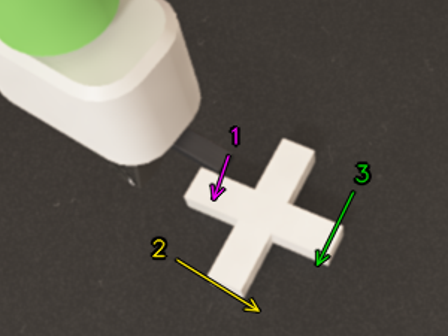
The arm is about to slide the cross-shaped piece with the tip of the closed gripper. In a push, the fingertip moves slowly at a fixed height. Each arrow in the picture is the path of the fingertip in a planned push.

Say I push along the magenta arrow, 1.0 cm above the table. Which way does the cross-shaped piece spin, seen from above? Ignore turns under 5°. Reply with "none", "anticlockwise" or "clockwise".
anticlockwise
